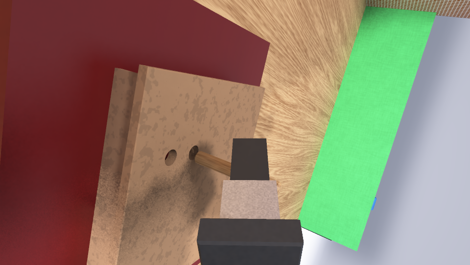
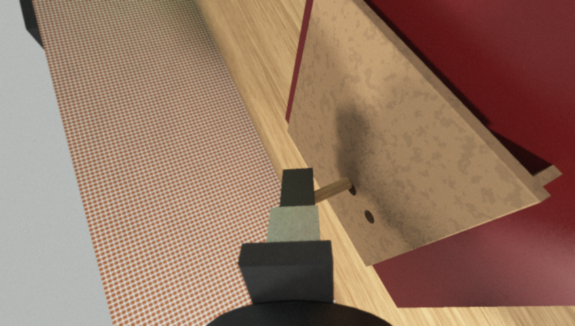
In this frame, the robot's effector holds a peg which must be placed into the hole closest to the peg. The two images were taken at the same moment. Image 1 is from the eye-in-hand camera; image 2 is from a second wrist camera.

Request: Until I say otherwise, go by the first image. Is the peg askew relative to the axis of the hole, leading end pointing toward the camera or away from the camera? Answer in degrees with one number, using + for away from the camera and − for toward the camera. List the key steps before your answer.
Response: Leading end at [197, 156]
30 mm back along its center line: [252, 178]
If it were straight, that would be at [252, 178]
The difference has a component of 0.0 px away from the camera
At about 0.78 px/mm, that's 0.0 / 0.78 = 0.0 mm
Its rear end leans asin(0.0 / 30) = 0° that way
Answer: 0
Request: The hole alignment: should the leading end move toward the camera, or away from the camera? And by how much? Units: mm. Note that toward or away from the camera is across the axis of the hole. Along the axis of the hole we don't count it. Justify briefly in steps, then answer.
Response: The first image: leading end at [197, 156], hole at [193, 152]
The second image: leading end at [349, 182], hole at [351, 189]
Let g be the gap along the axis, d the offset away from the first image's camera, and s the offset downward in the first image
s ≈ 1.0 mm
In the first image it looks 2.2 mm out along the axis: 0.85 g + 0.53 d = 2.2
In the second image it looks -3.8 mm across the axis (down is positive): -0.99 d + 0.13 s = -3.8
Solving: g = 0.1 mm, d = 4.0 mm
Answer: toward, 4.0 mm
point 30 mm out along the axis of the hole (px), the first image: [249, 175]
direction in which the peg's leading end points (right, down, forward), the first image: [-0.85, -0.28, 0.44]
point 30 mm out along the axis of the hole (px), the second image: [301, 212]
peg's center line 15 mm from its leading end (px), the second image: [324, 193]
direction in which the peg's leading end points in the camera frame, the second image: [0.89, -0.34, 0.31]
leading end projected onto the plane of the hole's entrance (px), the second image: [349, 182]
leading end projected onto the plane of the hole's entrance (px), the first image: [196, 156]
